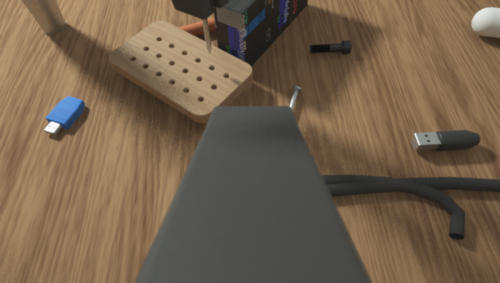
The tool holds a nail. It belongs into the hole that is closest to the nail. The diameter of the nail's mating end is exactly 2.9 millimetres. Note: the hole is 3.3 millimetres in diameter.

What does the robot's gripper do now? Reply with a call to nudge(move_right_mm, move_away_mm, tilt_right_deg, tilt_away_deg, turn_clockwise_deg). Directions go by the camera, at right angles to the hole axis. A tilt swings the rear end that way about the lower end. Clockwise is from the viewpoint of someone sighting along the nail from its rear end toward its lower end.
nudge(0.0, 0.0, 0, -1, 0)
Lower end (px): [210, 53]
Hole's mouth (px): [212, 67]
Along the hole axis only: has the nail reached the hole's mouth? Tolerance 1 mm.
No
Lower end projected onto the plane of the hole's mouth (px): [212, 67]
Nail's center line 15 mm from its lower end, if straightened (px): [206, 33]
